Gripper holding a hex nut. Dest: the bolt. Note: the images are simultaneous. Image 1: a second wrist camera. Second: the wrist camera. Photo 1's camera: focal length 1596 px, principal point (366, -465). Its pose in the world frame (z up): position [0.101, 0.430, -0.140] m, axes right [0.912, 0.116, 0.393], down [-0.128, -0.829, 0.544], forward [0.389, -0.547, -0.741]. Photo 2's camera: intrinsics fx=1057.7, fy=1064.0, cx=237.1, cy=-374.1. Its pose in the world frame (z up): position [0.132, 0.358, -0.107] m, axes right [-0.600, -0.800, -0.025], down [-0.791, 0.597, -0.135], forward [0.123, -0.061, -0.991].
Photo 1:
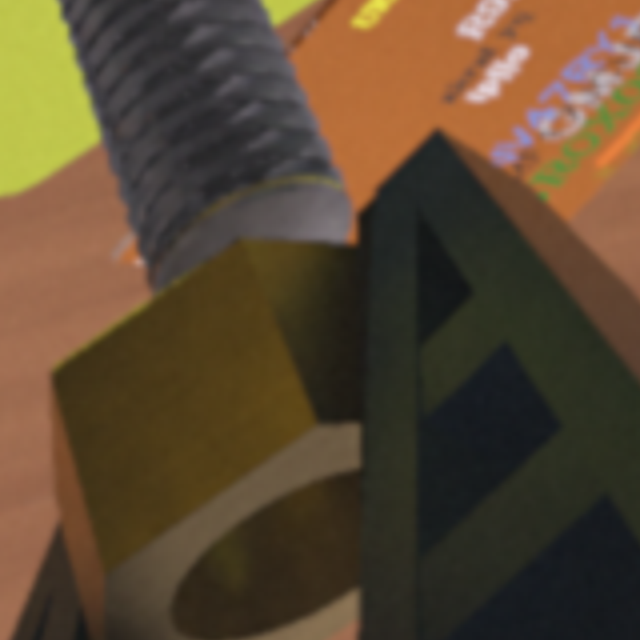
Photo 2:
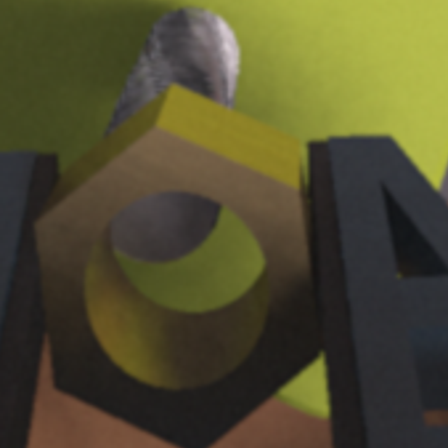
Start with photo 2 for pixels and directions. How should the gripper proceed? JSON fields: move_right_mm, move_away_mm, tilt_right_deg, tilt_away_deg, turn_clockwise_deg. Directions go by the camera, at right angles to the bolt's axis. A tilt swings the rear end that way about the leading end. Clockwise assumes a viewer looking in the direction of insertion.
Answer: {"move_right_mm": -2.3, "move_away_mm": -0.1, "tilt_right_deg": 2, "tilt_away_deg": -2, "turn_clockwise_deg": 0}
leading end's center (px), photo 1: (231, 361)
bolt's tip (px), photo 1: (258, 257)
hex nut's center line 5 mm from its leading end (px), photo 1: (282, 500)
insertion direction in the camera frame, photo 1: [-0.39, -0.54, 0.74]
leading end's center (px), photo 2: (191, 224)
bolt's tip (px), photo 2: (155, 192)
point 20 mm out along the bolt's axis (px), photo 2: (100, 402)
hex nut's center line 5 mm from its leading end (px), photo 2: (180, 270)
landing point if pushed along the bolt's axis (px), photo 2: (194, 204)
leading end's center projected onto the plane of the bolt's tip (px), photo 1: (207, 295)
